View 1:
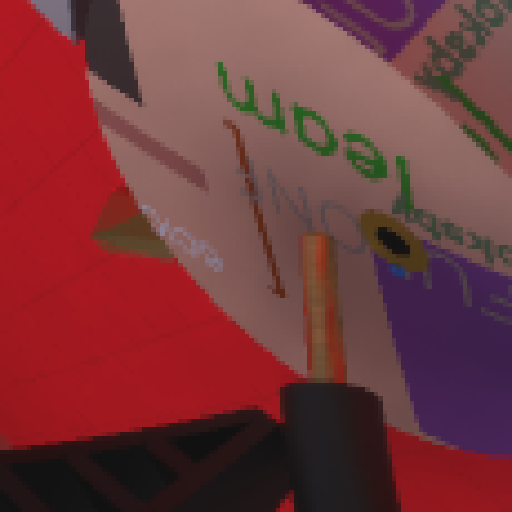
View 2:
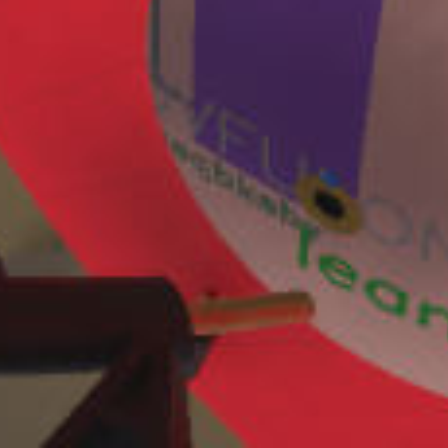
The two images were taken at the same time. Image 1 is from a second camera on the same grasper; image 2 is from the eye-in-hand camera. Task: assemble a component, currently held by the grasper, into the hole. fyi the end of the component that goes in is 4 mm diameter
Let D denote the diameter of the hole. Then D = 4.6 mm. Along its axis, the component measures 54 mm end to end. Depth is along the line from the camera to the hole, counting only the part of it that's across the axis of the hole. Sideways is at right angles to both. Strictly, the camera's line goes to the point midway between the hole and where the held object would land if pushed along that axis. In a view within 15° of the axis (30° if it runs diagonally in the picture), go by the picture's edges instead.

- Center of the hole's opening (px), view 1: (393, 241)
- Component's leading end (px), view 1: (317, 236)
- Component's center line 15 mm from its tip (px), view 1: (327, 369)
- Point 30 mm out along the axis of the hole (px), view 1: (268, 428)
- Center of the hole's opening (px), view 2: (329, 204)
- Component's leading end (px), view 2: (309, 304)
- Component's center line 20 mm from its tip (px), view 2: (155, 321)
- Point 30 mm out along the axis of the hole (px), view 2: (187, 359)
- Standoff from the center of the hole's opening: 9.8 mm
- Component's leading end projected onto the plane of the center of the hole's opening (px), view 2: (348, 257)
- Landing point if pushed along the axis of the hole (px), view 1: (360, 181)

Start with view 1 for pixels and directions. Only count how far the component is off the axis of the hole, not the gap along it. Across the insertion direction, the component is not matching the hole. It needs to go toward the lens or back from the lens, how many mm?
Back from the lens, 5.9 mm.

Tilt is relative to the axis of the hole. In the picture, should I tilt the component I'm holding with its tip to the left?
No

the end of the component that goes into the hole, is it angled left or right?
left

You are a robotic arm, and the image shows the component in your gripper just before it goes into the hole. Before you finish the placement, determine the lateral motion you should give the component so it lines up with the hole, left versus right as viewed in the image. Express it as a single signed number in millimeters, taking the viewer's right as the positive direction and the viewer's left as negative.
+6.8 mm

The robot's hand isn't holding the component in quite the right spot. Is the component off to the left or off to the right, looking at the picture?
It's off to the left.

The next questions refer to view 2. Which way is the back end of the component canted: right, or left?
It's canted left.

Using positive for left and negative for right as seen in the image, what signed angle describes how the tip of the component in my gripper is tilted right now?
-33°
